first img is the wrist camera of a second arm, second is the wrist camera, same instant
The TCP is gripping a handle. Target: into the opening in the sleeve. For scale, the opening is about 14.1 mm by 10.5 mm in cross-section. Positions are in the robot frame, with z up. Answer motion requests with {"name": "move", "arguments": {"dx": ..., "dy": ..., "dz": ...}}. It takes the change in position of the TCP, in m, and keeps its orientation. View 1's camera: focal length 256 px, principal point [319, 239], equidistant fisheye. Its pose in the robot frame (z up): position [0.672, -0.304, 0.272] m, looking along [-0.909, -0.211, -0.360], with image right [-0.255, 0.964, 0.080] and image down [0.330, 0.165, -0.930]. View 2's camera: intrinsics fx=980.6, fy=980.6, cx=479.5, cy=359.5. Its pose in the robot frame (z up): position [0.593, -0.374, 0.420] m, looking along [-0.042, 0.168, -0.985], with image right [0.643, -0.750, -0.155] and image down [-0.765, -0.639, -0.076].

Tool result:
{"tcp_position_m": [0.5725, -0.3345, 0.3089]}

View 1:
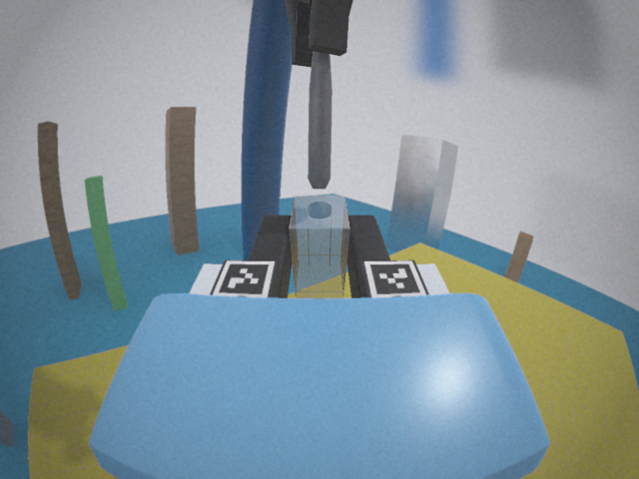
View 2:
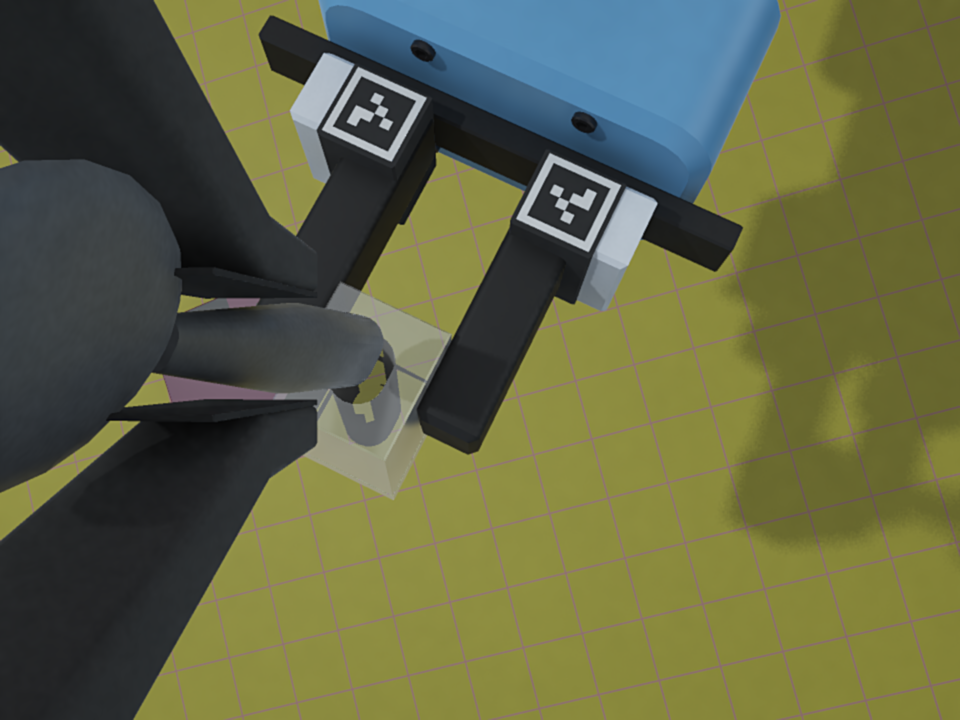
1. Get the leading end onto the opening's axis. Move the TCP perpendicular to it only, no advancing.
{"name": "move", "arguments": {"dx": -0.0001, "dy": 0.0001, "dz": 0.0000}}

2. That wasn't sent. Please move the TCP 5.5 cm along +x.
{"name": "move", "arguments": {"dx": 0.0550, "dy": 0.0000, "dz": 0.0000}}
